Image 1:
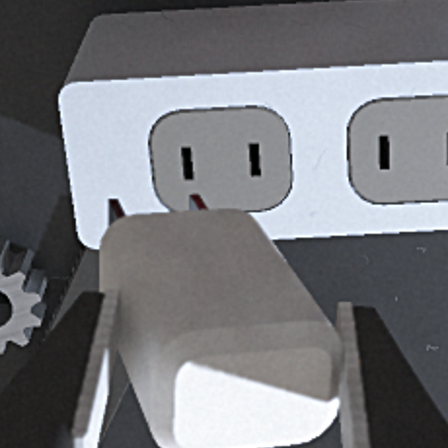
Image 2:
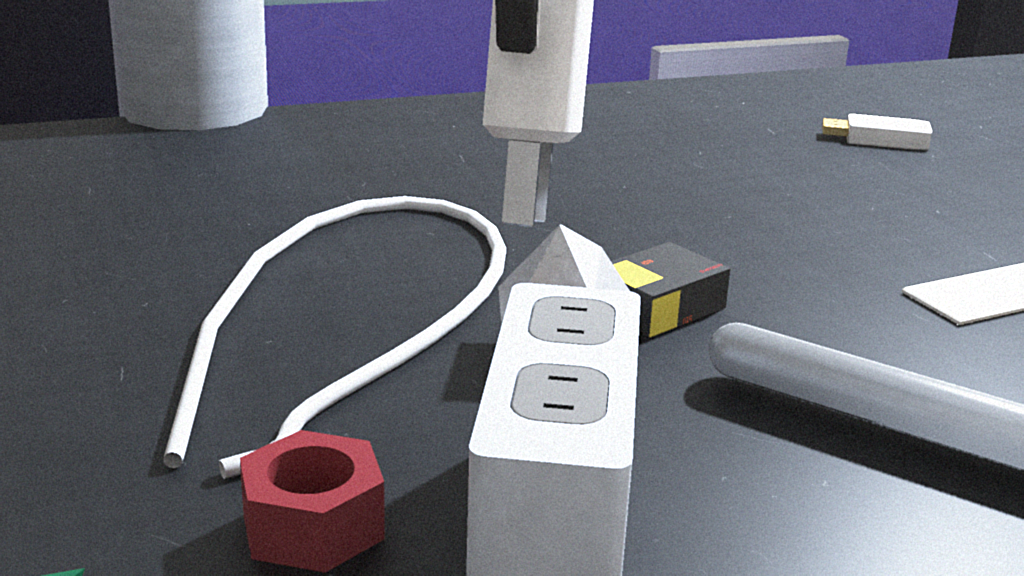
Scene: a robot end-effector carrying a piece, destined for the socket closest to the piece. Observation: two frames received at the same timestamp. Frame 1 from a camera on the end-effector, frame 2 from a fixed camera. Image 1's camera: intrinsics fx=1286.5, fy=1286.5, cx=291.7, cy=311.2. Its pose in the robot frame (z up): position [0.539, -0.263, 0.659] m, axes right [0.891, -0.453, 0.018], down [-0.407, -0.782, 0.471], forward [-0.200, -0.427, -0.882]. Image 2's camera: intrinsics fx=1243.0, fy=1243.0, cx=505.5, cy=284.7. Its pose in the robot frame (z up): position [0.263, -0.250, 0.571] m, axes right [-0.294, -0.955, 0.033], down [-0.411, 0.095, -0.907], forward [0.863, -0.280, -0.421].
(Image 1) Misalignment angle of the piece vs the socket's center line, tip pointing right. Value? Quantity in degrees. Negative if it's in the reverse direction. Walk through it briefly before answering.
Tip at (152, 214)
50 mm back along its center line: (239, 373)
If it were straight, that would be at (120, 381)
The difference has a component of 117.1 px right
At about 8.25 px/mm, that's 117.1 / 8.25 = 14.2 mm
Its tail end leans asin(14.2 / 50) = 16° that way, so its tip points left
Answer: -16

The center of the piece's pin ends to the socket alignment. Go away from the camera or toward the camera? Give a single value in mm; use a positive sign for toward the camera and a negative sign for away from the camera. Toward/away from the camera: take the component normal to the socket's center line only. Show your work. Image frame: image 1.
Image 1: tip at (152, 214), socket at (221, 161)
Image 2: tip at (524, 222), socket at (560, 392)
Let g be the gap along the axis, d the offset away from image 1's camera, and s the offset to the right in image 1
s ≈ -10.2 mm
In image 1 it looks 9.0 mm out along the axis: 0.37 g + 0.93 d + 0.05 s = 9.0
In image 2 it looks 33.9 mm out along the axis: 0.87 g - 0.13 d + 0.48 s = 33.9
Solving: g = 43.5 mm, d = -7.1 mm
Answer: -7.1

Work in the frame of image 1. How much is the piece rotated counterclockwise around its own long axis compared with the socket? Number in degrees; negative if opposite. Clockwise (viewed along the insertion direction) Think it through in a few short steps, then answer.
Across its tip, its midline runs from (107, 216) to (197, 211)
Matched to the socket, that would run from (107, 222) to (197, 206)
So it's rolled about 7° clockwise
Answer: -7
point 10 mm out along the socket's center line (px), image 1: (219, 182)
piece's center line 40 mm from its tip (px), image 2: (542, 23)
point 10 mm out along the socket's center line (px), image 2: (563, 352)
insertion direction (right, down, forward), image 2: [-0.03, 0.91, 0.42]
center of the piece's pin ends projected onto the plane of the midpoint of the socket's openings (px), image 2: (516, 407)
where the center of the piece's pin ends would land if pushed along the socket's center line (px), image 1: (171, 118)

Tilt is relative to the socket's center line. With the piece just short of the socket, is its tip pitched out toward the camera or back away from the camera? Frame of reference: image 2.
Out toward the camera

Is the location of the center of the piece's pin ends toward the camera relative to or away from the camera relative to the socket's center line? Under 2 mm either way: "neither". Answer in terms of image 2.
toward
